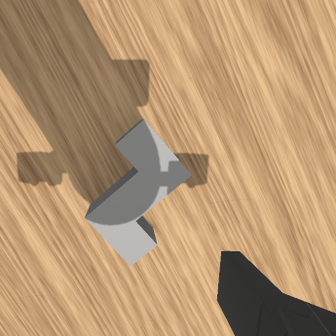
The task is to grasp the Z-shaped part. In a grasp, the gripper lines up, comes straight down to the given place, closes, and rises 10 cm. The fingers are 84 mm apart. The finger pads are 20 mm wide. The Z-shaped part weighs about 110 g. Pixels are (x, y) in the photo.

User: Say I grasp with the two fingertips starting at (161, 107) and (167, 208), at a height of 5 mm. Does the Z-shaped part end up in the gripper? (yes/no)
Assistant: no
